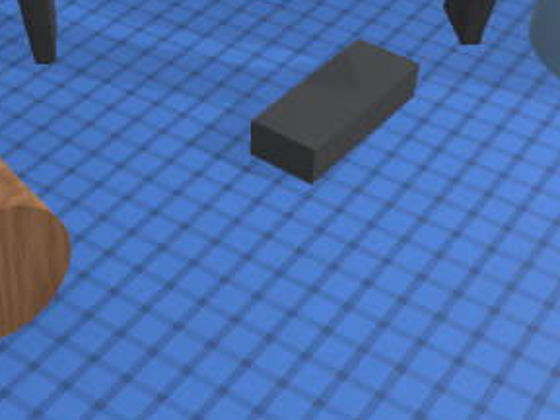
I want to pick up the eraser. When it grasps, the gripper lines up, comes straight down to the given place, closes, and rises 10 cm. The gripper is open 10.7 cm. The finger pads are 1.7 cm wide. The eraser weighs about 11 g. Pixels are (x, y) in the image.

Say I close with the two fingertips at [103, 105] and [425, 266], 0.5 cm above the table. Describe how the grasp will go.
The fingers miss it, and close on air.
